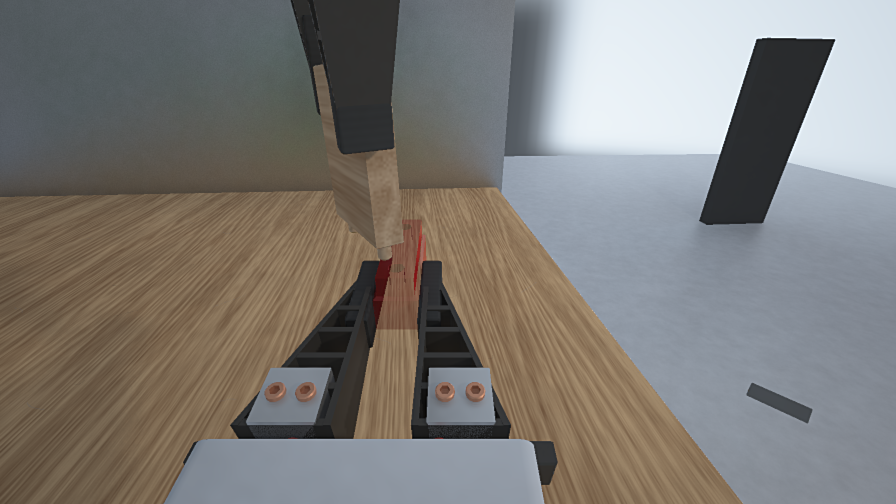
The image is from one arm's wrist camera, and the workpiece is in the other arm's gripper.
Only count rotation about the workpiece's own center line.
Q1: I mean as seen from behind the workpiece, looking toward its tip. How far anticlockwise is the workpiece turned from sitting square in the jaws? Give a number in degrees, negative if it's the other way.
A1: 9.3
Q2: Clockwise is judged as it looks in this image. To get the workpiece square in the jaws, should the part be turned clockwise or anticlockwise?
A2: Clockwise
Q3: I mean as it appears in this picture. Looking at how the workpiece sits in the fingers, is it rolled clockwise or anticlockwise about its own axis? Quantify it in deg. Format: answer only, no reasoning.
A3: Anticlockwise, 9.3°
